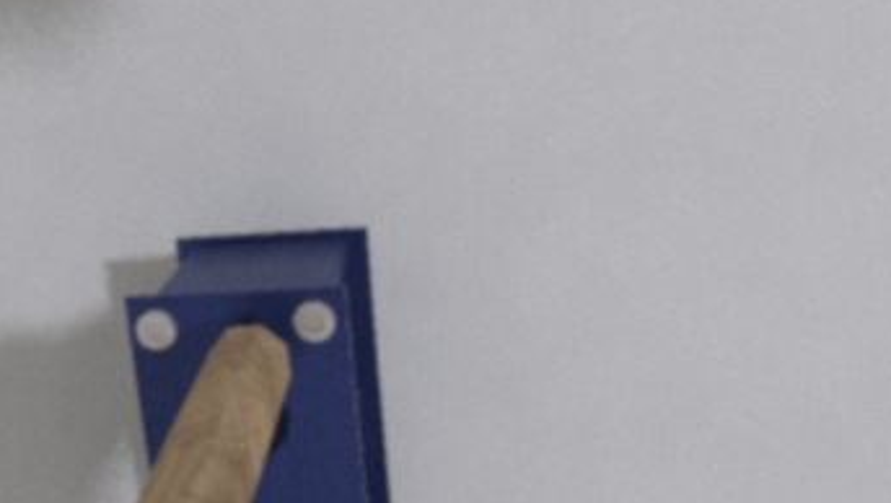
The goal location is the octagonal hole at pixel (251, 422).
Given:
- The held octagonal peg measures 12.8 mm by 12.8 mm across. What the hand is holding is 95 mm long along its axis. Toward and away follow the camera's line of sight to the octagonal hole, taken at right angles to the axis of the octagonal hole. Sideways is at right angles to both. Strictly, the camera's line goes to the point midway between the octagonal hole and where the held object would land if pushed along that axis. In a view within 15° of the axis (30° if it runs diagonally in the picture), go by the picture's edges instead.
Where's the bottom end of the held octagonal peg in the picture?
[250, 363]
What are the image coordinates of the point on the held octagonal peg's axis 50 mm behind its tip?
[199, 489]
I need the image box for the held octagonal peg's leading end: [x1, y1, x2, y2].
[210, 325, 289, 401]
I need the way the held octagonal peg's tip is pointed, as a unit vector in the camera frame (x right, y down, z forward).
[-0.08, -0.31, 0.95]
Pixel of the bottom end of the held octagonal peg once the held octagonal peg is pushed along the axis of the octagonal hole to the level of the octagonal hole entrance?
[258, 346]
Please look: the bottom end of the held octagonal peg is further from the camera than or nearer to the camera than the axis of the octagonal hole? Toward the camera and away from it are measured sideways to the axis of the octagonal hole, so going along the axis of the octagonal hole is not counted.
Nearer
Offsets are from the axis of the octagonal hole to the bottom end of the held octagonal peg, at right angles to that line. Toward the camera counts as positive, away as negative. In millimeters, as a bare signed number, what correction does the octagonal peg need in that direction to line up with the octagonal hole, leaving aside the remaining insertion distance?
-13
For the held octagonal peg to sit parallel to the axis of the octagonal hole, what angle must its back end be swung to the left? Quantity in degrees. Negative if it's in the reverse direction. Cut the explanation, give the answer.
+2
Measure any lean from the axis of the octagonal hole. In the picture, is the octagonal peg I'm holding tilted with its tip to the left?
Yes
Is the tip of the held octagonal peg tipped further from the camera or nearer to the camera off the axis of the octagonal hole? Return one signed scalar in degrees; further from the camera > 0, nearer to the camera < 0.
+1
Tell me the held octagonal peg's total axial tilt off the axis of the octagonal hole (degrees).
2°
